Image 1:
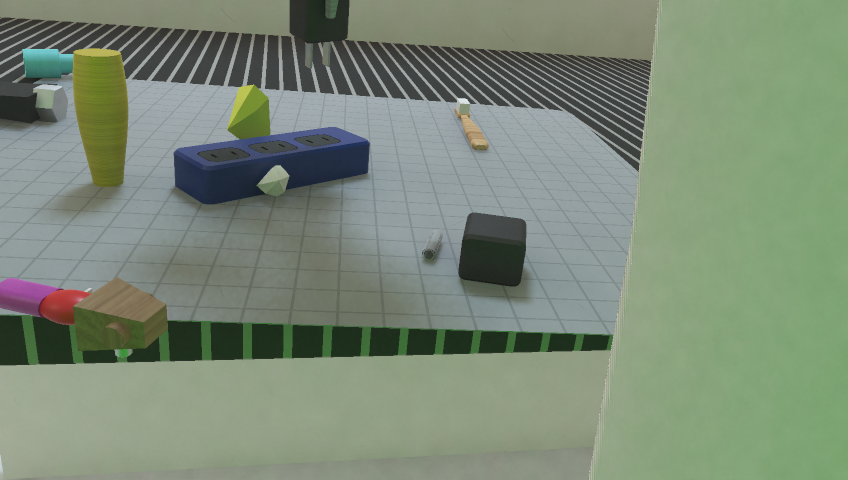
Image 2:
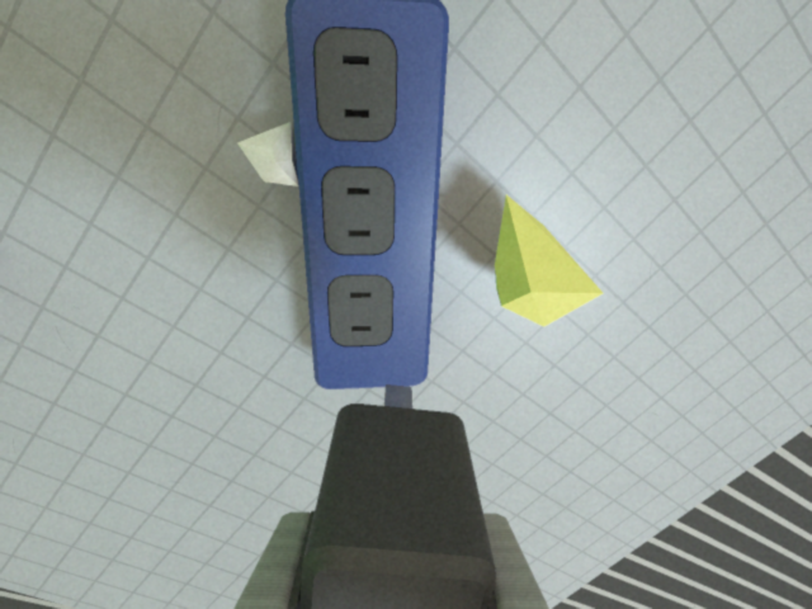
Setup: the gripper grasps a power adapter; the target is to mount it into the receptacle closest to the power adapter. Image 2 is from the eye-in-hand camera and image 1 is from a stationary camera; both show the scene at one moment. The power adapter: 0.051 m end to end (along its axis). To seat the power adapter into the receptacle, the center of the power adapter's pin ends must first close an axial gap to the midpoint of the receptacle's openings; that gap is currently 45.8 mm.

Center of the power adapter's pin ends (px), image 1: [317, 66]
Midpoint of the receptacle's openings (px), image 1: [317, 140]
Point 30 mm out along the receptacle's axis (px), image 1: [319, 94]
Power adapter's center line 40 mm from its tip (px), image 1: [319, 2]
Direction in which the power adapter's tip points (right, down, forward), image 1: [-0.11, 0.86, 0.50]
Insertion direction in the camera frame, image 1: [-0.09, 0.92, 0.39]
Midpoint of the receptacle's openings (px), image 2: [361, 312]
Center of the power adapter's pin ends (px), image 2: [395, 409]
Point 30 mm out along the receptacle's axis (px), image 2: [362, 362]
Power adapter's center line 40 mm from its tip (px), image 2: [391, 564]
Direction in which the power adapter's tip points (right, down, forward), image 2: [-0.01, -0.37, 0.93]
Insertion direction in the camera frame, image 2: [-0.11, -0.43, 0.90]
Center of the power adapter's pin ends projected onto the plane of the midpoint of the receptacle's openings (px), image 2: [384, 320]
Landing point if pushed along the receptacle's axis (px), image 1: [315, 136]
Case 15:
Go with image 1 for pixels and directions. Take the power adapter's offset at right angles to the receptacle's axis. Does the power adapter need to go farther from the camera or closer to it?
Closer to the camera, by 8.4 mm.
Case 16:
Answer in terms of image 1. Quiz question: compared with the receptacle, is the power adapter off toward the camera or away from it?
Away from it
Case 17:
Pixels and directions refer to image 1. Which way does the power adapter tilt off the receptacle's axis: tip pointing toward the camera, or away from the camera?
Away
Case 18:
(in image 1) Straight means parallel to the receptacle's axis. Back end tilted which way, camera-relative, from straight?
Toward the camera.
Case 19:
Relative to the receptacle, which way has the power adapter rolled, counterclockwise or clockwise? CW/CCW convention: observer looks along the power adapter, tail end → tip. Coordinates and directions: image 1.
Clockwise
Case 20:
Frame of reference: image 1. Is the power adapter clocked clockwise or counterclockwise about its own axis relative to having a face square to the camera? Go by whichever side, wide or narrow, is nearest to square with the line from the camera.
Counterclockwise
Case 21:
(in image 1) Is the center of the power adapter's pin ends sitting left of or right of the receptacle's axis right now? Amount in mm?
Left, 1.8 mm
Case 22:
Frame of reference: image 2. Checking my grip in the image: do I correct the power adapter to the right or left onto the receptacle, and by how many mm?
Left, 7.5 mm
